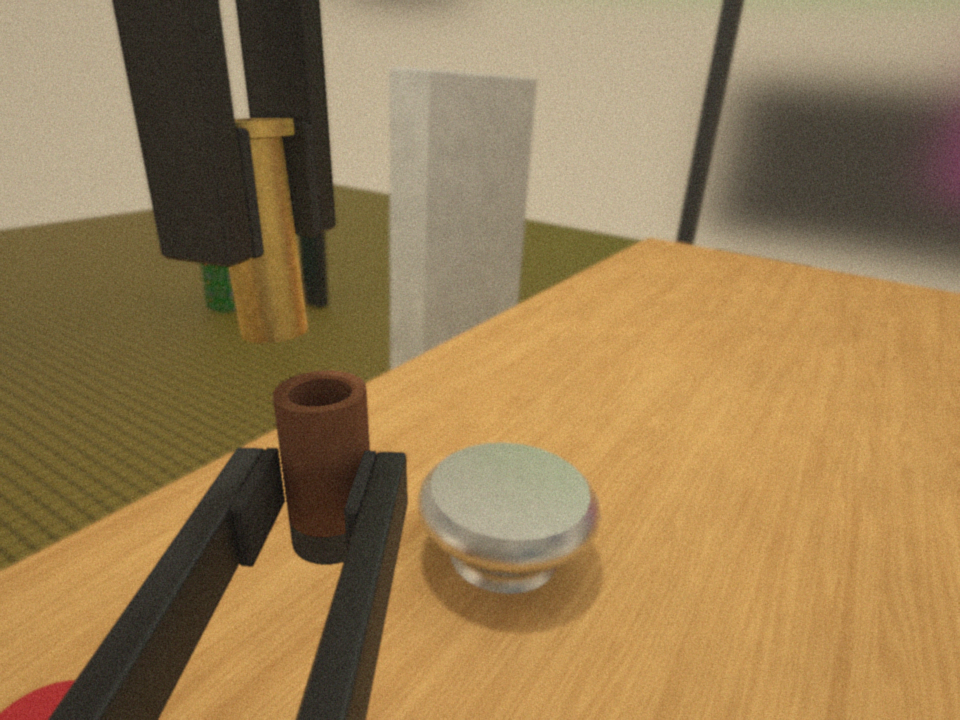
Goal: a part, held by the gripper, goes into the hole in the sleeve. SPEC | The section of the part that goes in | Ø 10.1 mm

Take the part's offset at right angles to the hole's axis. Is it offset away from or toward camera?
Away

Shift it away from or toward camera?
Toward

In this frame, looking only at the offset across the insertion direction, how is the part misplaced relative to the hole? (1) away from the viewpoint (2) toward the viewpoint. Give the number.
1

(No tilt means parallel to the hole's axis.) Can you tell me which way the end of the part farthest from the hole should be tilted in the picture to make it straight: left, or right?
Right

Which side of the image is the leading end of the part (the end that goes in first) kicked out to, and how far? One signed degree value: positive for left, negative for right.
-2°

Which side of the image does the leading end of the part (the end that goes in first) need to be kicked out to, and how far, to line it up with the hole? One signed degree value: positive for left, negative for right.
2°

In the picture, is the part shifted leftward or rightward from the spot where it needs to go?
It's shifted leftward.

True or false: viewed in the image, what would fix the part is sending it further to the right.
True

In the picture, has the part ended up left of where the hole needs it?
Yes
